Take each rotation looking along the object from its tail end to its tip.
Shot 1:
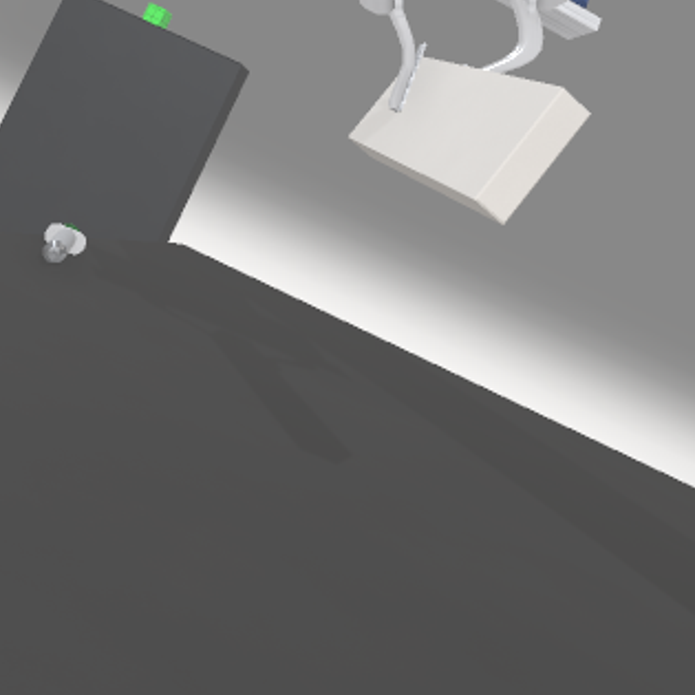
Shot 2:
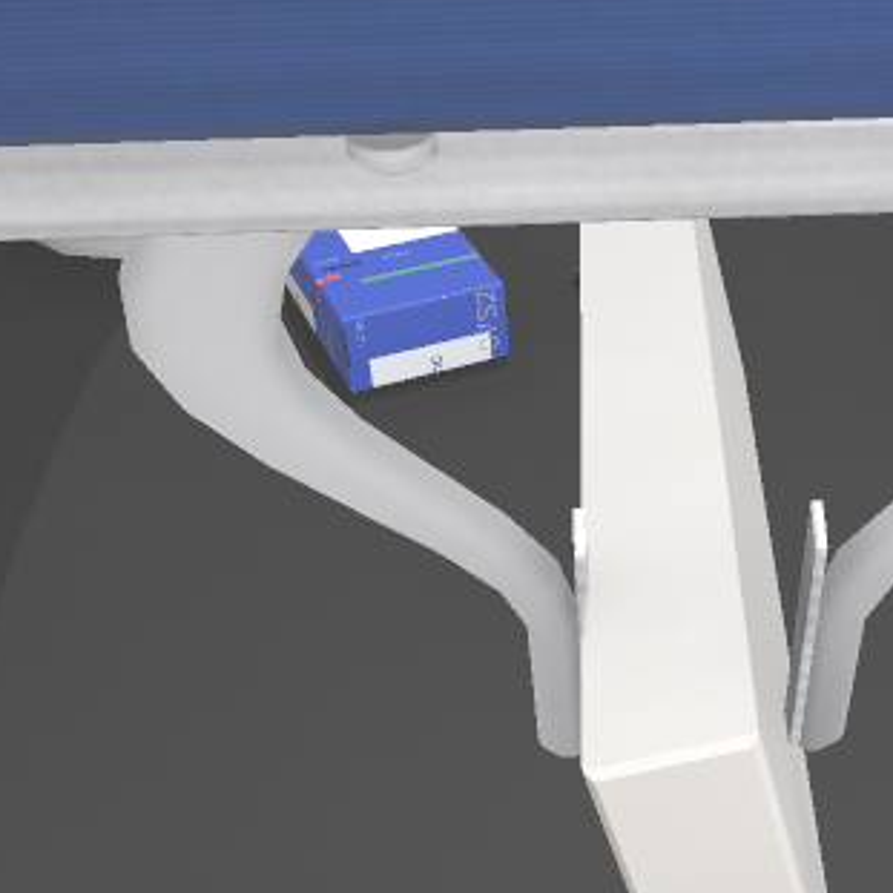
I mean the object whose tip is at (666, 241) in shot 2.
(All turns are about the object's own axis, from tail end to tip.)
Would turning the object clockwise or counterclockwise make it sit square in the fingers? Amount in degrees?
clockwise, 14 degrees
